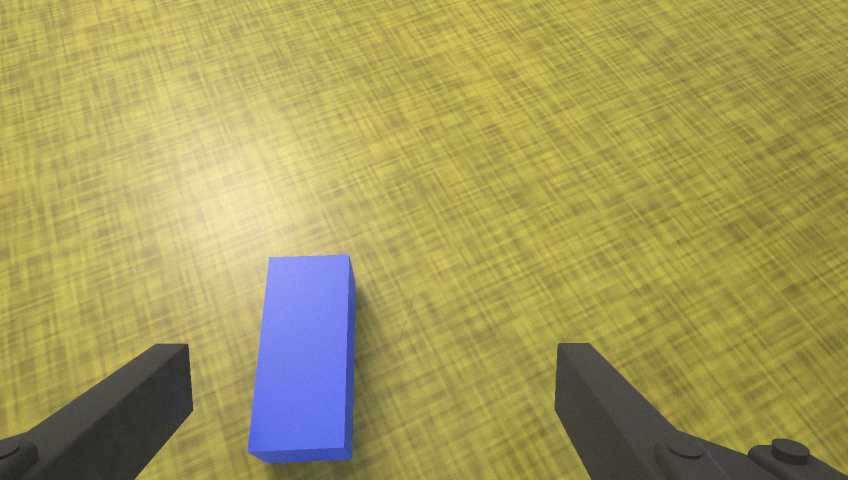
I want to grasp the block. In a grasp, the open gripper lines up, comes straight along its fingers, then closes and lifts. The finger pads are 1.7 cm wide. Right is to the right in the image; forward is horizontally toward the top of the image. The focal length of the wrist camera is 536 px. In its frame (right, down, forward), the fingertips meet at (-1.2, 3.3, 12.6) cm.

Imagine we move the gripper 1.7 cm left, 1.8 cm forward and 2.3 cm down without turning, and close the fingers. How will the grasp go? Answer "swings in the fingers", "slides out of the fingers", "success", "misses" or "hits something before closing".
success
